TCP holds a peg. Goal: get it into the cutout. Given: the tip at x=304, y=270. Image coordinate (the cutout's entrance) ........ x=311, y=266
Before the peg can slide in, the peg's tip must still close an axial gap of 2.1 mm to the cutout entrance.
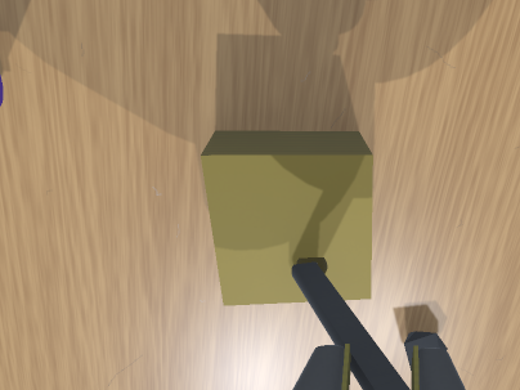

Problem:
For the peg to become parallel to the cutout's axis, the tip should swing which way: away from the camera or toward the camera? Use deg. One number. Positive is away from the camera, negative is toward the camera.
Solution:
+1
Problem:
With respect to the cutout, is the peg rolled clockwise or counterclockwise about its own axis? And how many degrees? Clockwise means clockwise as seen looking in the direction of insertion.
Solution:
0°
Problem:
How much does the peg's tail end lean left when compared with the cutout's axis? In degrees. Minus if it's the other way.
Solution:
-14
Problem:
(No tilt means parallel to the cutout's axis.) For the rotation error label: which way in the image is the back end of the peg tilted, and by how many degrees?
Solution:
Right, 14°
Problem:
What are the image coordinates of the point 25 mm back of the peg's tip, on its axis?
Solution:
x=334, y=314
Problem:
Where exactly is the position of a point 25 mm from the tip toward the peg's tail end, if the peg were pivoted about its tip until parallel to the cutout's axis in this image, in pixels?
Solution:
x=307, y=316
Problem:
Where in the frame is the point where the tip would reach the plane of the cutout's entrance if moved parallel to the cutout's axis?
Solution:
x=304, y=267
